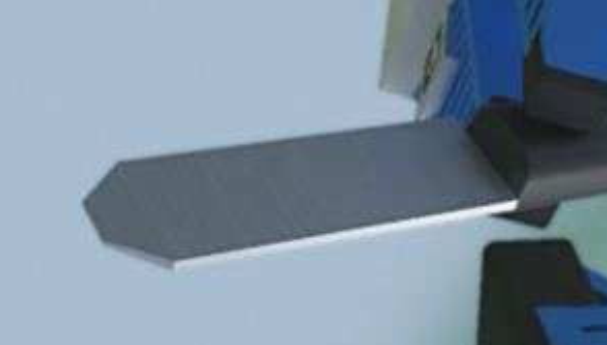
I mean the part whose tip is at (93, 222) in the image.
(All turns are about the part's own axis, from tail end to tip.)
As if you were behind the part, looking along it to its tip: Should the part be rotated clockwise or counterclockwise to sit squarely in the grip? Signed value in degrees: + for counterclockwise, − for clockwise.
0.1
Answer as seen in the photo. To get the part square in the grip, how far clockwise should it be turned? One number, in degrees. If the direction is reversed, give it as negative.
0.1
